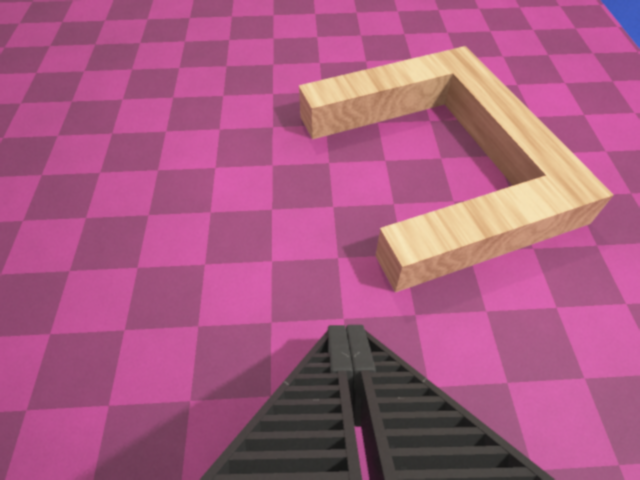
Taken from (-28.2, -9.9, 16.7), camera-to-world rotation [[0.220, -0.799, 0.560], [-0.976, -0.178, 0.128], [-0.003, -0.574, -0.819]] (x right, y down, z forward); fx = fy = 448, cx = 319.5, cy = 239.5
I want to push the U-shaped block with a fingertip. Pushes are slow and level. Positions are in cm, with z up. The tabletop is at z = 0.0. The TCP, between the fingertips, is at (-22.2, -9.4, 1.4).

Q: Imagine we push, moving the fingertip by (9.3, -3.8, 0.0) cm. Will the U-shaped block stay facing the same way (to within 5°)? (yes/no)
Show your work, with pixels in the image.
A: The push goes from (345, 349) to (464, 177).
In the image, it goes mostly up.
The center of mass is at (456, 144). Projected to the push's height, it's at (457, 139).
The push's line passes right of the center of mass.
Pushing up, right of the center of mass, turns it counterclockwise.
Answer: no

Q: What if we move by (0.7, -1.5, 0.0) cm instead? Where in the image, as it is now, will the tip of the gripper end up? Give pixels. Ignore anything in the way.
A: (390, 339)

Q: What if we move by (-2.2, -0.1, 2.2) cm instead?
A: (338, 391)
